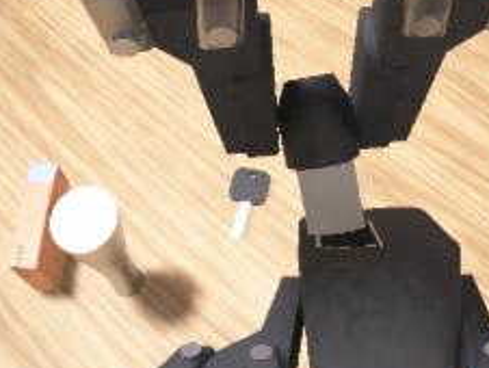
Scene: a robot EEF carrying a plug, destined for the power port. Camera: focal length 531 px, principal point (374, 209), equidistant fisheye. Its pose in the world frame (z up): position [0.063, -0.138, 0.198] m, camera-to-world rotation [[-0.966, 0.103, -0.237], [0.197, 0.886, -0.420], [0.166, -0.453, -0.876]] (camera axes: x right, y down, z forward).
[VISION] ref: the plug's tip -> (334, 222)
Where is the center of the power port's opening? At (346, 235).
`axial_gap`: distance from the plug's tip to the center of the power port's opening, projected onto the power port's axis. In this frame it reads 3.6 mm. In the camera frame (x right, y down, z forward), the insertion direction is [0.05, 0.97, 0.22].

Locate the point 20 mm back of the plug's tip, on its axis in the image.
(318, 135)
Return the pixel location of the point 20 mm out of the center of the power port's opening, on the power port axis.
(341, 148)
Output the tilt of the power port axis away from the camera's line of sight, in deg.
75
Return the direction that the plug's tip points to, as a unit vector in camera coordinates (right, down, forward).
[0.16, 0.96, 0.24]
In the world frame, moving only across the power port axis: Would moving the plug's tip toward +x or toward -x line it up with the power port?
-x
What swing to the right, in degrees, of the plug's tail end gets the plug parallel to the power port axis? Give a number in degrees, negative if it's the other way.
6
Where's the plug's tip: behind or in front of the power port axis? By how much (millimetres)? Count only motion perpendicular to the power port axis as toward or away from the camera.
1 mm in front
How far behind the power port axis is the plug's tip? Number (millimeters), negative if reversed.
-1
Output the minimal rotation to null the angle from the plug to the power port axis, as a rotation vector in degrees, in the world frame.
[0, -4, -5]
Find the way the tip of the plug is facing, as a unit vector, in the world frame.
[-0.11, 0.78, -0.62]
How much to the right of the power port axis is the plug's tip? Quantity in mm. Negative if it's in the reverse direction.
-3
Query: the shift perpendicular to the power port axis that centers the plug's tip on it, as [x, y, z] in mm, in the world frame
[-2.7, -0.4, -0.5]
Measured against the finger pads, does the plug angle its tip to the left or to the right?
right
